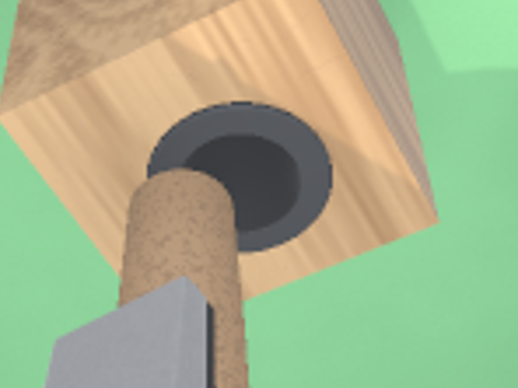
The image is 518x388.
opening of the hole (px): (239, 184)
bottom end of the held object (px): (181, 211)
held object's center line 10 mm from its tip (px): (180, 262)
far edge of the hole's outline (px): (239, 232)
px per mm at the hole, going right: 7.7
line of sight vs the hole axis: 37°
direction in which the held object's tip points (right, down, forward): [0.00, -0.65, 0.76]
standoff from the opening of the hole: 2.7 mm
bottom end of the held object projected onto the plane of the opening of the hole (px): (181, 198)
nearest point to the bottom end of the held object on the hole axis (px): (240, 197)

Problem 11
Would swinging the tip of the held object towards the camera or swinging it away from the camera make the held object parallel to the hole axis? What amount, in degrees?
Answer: 0°

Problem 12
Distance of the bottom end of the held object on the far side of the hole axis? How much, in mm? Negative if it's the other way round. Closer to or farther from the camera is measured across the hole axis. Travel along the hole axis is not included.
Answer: 2.1
